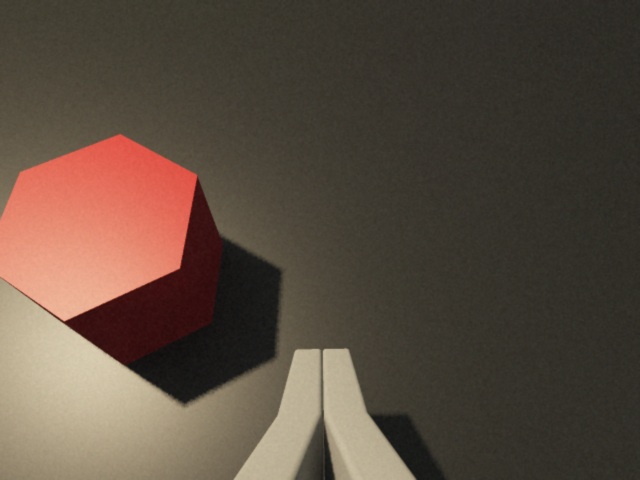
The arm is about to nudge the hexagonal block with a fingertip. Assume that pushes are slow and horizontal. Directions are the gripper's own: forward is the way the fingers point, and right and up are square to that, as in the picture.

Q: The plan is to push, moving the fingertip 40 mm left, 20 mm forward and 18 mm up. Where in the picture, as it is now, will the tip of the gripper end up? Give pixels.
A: [155, 272]

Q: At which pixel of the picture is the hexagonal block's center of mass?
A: [122, 252]

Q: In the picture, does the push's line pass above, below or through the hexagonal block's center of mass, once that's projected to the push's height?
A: Through it

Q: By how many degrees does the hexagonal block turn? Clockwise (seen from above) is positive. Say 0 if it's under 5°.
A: 0

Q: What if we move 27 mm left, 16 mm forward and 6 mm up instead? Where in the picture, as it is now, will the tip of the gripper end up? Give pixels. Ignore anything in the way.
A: [210, 323]

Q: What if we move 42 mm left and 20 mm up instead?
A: [114, 298]
